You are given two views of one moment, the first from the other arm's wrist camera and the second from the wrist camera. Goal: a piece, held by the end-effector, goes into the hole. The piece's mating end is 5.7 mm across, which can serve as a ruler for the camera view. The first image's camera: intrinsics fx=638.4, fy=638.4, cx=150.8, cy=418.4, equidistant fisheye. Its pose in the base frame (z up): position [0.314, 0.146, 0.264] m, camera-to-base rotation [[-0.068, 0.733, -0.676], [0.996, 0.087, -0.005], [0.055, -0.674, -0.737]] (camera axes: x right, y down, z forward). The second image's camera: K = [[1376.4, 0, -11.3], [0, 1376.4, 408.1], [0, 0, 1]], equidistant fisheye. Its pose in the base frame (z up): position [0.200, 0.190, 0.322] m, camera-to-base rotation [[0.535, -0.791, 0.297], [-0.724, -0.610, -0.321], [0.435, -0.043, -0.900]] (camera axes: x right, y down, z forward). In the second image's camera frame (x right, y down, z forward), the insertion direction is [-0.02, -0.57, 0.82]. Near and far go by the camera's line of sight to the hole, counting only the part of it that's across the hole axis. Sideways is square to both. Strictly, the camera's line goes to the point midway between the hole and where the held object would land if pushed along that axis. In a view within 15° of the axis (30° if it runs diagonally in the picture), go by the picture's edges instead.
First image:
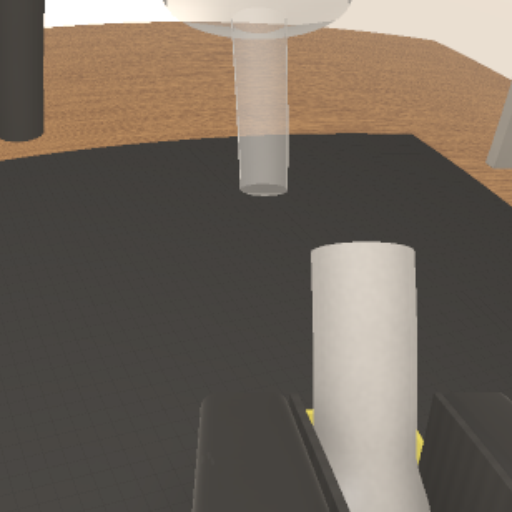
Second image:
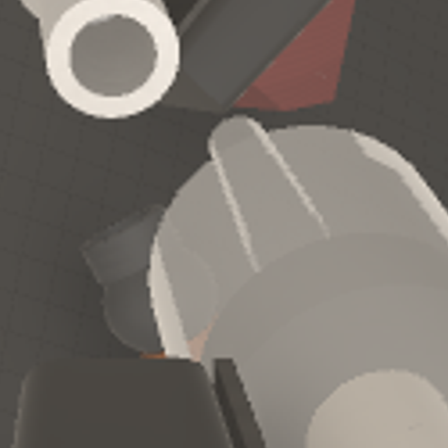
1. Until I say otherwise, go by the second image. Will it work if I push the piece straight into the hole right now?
No. Shift the piece 6.7 mm left and 8.5 mm towards the camera. Then push it straight in.
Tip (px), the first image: (264, 190)
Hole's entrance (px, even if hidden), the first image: (362, 252)
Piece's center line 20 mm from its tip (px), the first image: (258, 11)
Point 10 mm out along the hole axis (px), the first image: (357, 159)
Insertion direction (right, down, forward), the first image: [0.01, 1.00, 0.07]
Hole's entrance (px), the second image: (113, 56)
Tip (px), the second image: (237, 143)
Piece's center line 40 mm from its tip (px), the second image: (373, 422)
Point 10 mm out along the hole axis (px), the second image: (127, 102)
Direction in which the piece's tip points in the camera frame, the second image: [-0.03, -0.54, 0.84]
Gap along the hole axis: 5.3 mm
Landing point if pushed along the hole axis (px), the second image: (226, 117)
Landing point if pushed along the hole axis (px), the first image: (265, 243)
